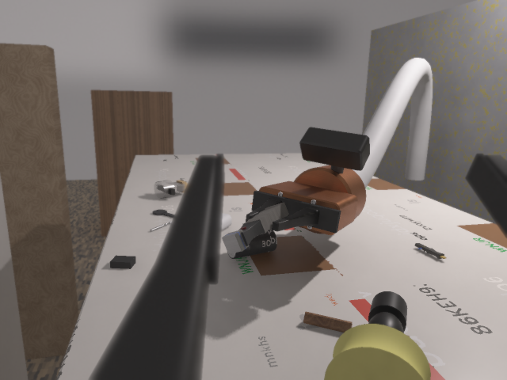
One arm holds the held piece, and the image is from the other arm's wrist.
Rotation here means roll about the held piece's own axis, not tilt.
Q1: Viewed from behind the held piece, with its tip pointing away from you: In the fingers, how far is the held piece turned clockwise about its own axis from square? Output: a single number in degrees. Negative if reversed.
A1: 28

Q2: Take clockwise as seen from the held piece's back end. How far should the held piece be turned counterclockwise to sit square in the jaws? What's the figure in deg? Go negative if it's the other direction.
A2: 28

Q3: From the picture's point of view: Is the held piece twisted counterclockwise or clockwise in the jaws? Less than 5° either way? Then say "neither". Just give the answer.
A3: counterclockwise

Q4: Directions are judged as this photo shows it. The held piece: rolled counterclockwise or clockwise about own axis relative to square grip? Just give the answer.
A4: counterclockwise
